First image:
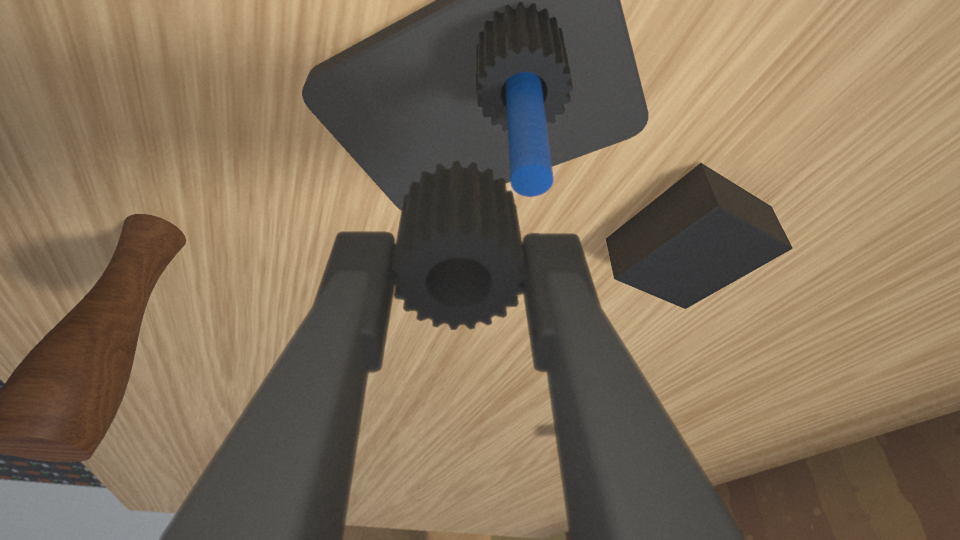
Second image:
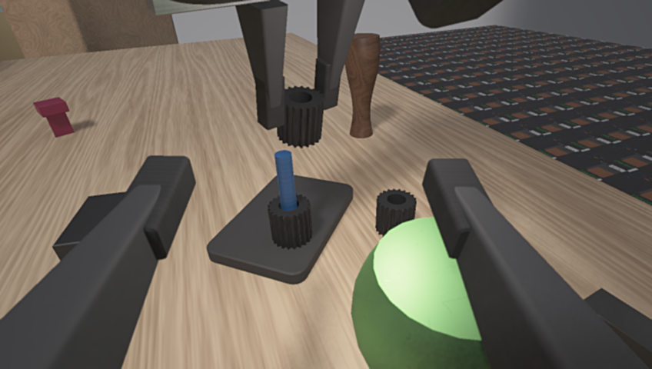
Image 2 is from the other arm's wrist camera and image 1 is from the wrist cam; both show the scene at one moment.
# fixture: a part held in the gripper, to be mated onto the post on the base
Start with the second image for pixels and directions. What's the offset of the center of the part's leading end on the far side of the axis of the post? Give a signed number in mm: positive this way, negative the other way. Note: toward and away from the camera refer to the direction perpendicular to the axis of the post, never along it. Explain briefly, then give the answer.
The second image: leading end at (299, 134), post at (282, 153)
The first image: leading end at (459, 212), post at (531, 181)
Let g be the gap along the axis, d the offset away from the second image's camera, and s the offset to the right in the second image
s ≈ 9.9 mm
In the second image it looks 9.5 mm out along the axis: 0.9 g + 0.44 d - 0.01 s = 9.5
In the first image it looks -16.2 mm across the axis (right is positive): -0.69 d - 0.73 s = -16.2
Solving: g = 4.3 mm, d = 13.0 mm
Final answer: 13.0
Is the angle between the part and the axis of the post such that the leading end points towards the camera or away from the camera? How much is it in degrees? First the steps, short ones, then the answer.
If it were straight, the part would be seen about 67° from end-on
It's seen about 56° from end-on
Its rear end leans 67 - 56 = 11° towards the camera, so its leading end points away from the camera
Final answer: Away, 11°
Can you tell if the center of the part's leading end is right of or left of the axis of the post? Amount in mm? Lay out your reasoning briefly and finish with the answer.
Leading end at (299, 134), post at (282, 153)
Gap along the axis ≈ 4.2 mm
Pushed straight on, it lands at (299, 141)
Its miss has a component of 18.1 px right
Scale that way ≈ 1.84 px/mm
Offset = 18.1 / 1.84 = 9.8 mm
Final answer: Right, 9.8 mm
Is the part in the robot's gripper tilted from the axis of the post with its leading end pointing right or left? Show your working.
Leading end at (299, 134)
20 mm back along its center line: (300, 102)
If it were straight, that would be at (296, 99)
The difference has a component of 3.6 px right
At about 1.91 px/mm, that's 3.6 / 1.91 = 1.9 mm
Its rear end leans asin(1.9 / 20) = 5° that way, so its leading end points left
Final answer: Left
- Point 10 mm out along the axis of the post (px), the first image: (534, 214)
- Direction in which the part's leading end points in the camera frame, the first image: [-0.03, -0.65, 0.76]
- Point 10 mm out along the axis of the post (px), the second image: (280, 136)
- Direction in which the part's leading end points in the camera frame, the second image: [-0.08, 0.74, 0.67]
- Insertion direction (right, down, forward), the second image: [0.04, 0.85, 0.52]
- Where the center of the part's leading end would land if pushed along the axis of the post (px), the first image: (460, 198)
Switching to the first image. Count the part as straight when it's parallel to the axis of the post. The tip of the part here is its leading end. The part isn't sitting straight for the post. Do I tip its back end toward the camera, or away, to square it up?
Away
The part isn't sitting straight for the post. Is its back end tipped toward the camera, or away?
Toward
